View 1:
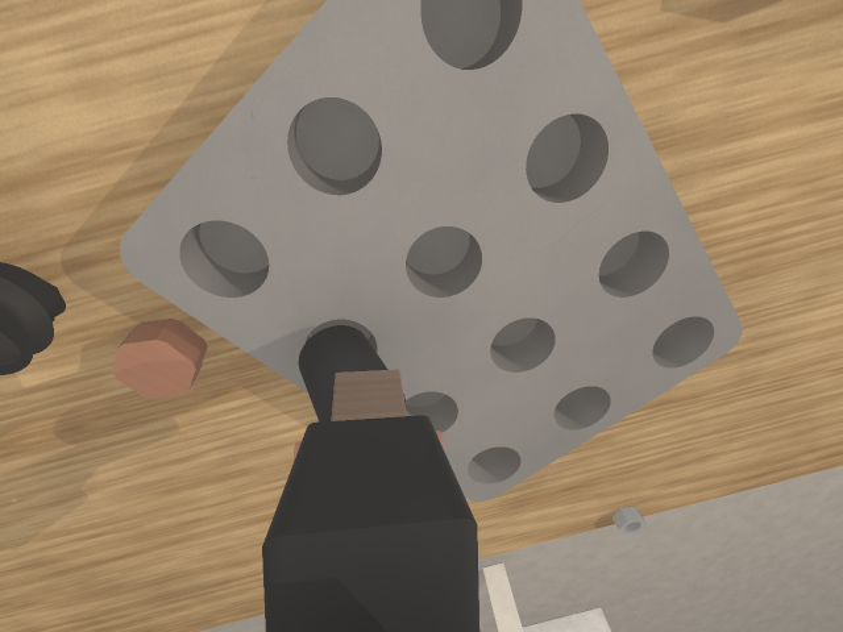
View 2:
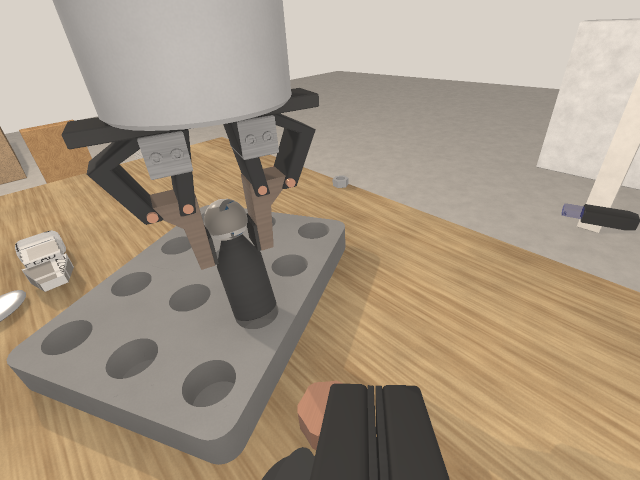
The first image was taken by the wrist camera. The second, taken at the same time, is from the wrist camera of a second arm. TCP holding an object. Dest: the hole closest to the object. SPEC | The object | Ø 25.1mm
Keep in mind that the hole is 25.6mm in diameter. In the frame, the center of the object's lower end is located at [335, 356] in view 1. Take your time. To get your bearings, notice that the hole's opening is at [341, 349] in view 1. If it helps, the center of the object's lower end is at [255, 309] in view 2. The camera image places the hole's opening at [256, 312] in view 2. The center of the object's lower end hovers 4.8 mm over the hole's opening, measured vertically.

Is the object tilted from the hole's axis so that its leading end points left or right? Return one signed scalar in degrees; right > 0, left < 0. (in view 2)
5
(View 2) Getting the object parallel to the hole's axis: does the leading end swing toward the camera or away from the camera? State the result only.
Away
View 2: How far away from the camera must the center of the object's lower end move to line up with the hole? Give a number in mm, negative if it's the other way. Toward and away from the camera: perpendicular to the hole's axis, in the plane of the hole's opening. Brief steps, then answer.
View 2: leading end at [255, 309], hole at [256, 312]
View 1: leading end at [335, 356], hole at [341, 349]
Let g be the gap along the axis, d the offset away from view 2's camera, and s the offset to the right in view 2
s ≈ -0.3 mm
In view 2 it looks 2.0 mm out along the axis: 0.73 g + 0.69 d = 2.0
In view 1 it looks -2.1 mm across the axis (right is positive): 1.0 d - 0.07 s = -2.1
Solving: g = 4.7 mm, d = -2.1 mm
So: 2.1
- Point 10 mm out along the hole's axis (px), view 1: [340, 367]
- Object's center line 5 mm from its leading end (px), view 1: [339, 364]
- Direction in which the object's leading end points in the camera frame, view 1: [-0.44, -0.43, 0.79]
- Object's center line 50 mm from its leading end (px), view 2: [228, 228]
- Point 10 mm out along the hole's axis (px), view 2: [254, 300]
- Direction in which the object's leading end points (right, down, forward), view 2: [0.23, 0.93, 0.29]
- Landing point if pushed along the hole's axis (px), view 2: [256, 315]
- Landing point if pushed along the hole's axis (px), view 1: [335, 348]
